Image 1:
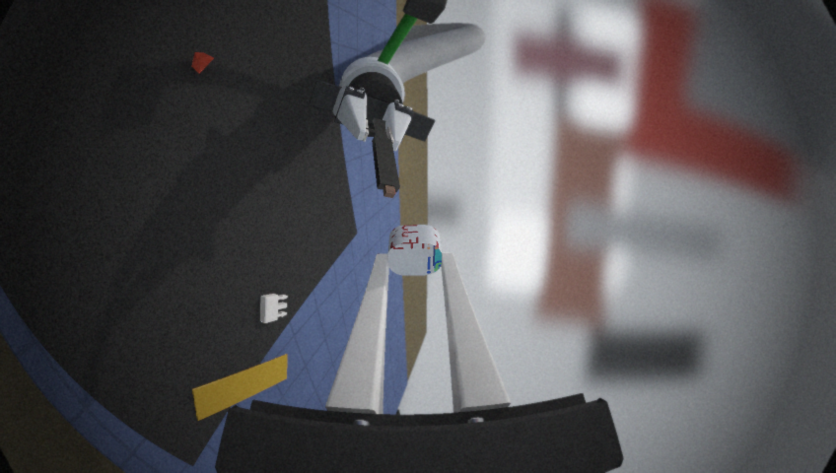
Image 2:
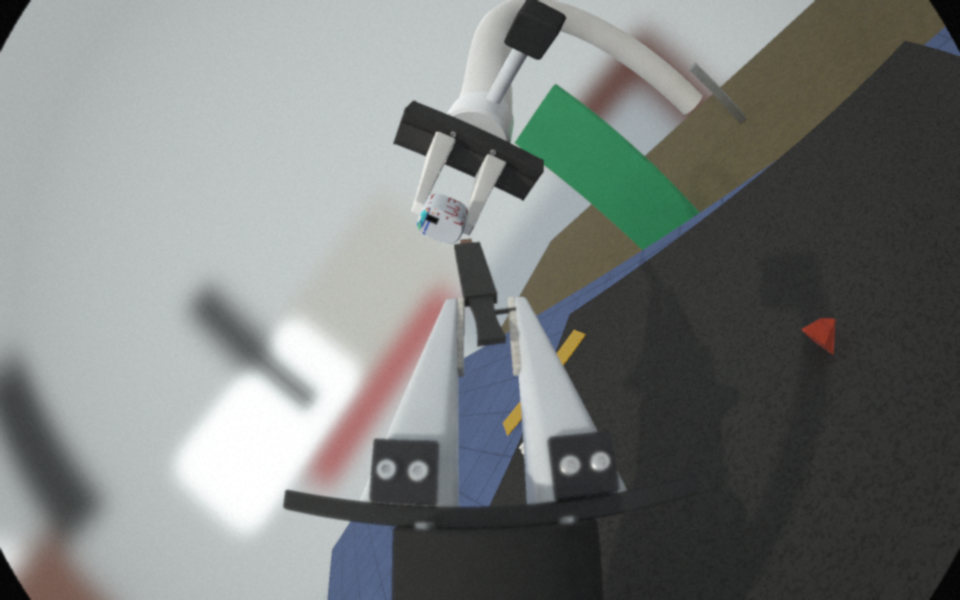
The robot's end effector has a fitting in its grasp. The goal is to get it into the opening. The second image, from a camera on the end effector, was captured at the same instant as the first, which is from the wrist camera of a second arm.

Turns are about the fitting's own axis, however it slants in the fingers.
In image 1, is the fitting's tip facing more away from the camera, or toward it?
Toward
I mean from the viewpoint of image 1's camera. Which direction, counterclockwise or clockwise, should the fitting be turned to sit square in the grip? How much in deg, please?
Counterclockwise, 1 deg
